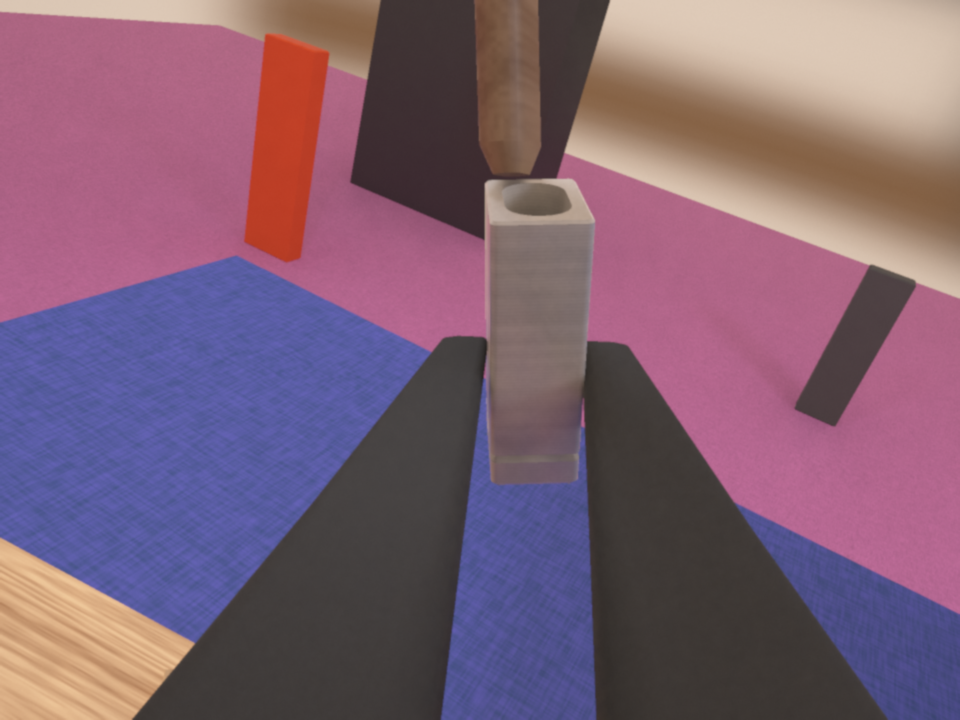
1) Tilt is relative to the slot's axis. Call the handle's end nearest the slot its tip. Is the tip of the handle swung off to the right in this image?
Yes.

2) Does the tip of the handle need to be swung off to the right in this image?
No.

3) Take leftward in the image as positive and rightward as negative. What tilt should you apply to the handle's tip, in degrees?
2°

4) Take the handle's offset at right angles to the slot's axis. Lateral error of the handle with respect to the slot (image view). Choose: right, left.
Left

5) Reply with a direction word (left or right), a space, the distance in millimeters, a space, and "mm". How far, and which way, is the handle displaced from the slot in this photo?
left 3.5 mm

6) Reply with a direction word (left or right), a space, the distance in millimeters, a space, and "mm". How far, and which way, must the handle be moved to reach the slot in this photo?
right 3.5 mm

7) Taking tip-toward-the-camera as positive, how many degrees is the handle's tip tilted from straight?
20 degrees

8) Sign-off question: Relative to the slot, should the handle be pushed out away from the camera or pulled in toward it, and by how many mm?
In toward the camera, 6.8 mm
